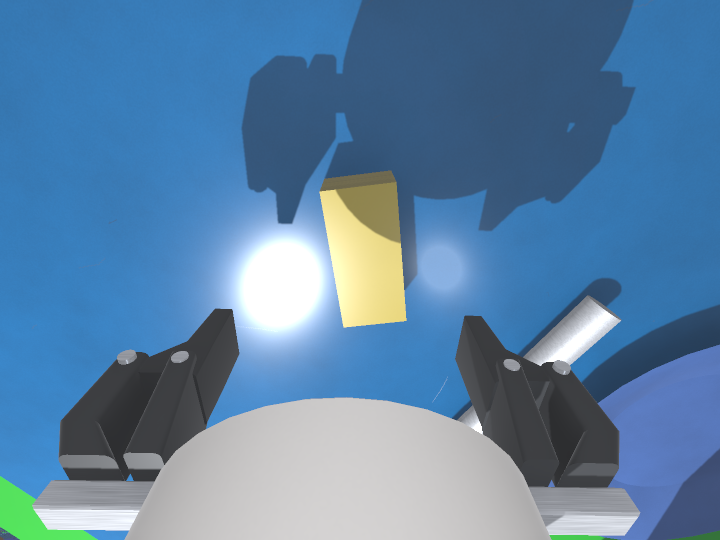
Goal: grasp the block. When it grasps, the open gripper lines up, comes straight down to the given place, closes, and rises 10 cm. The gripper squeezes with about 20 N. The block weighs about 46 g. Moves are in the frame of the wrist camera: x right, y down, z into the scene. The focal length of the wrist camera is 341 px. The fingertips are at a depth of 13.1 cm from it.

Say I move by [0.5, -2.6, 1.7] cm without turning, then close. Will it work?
No

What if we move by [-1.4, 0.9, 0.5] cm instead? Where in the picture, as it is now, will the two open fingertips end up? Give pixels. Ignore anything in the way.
[205, 352] and [421, 357]

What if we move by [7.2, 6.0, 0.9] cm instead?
[421, 476] and [628, 479]

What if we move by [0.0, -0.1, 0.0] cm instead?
[236, 329] and [459, 334]

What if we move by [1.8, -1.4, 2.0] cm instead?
[293, 292] and [487, 298]

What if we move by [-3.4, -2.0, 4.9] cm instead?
[204, 276] and [367, 281]

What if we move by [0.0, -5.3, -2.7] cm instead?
[204, 172] and [484, 183]

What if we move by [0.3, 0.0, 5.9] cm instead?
[279, 313] and [433, 317]

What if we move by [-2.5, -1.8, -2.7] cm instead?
[121, 288] and [403, 296]
